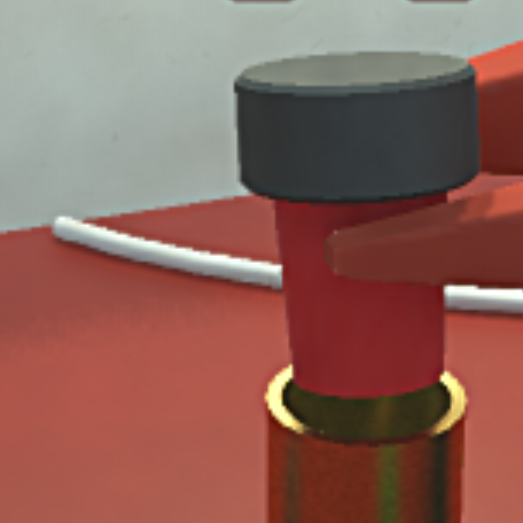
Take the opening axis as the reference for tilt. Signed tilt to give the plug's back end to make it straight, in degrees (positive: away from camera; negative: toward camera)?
-10°
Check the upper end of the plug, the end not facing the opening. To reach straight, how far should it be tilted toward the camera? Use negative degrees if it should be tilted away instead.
10°
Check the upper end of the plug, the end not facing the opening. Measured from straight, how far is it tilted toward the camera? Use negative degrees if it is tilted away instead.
-10°
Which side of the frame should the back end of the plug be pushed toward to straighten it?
Right
